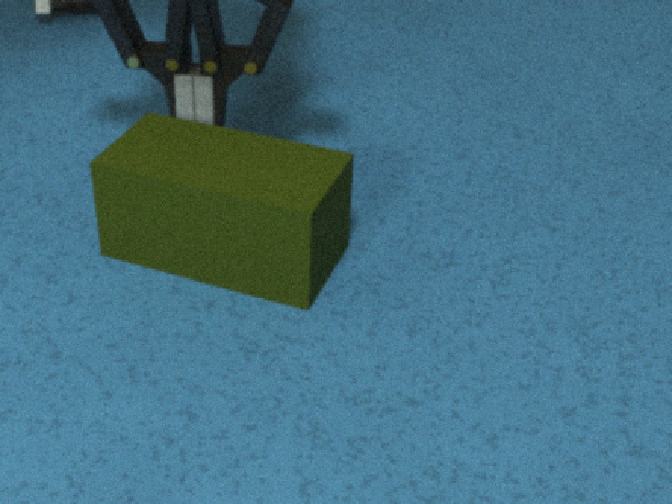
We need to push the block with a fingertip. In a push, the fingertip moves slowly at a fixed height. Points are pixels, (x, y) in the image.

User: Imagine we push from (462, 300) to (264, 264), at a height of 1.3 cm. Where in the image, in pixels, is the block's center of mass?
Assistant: (223, 205)

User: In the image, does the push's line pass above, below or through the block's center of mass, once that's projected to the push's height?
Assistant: Below it

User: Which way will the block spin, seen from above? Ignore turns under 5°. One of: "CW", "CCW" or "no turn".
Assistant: CW
